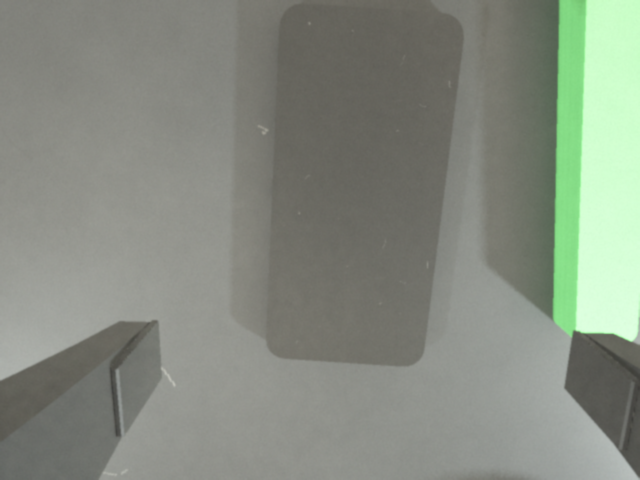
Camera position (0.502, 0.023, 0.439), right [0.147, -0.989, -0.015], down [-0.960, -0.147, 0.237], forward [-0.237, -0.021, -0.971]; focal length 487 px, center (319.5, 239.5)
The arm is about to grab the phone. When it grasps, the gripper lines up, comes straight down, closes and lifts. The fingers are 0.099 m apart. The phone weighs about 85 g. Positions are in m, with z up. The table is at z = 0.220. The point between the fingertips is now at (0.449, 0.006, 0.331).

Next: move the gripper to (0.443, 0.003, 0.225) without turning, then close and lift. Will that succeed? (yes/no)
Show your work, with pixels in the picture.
Open fingertips: (241, 256) and (458, 260)
Their height above the table: 0.005 m
Way in: clear.
The fingers overlap it by 0.004 m from their tips.
Width at the pads: 0.074 m
Once gripped, the pads press on it head-on.
Weight: about 85 g
Center of mass: (356, 199), 0.027 m horizontally from the middle of where it's gripped
The pads can hold that.
Answer: yes
